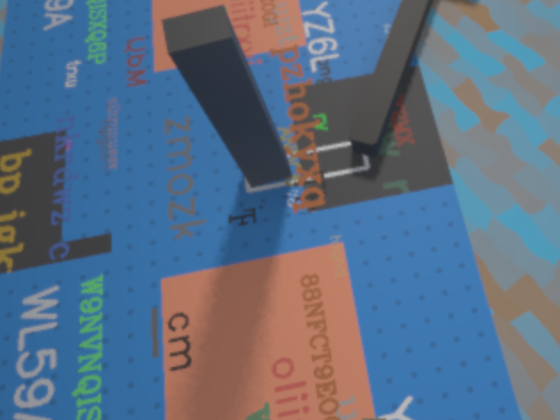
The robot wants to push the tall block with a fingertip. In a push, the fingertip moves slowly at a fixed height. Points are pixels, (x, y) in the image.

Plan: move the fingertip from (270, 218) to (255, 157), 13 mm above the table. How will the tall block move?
It slides, and turns clockwise by about 40° (seen from above).
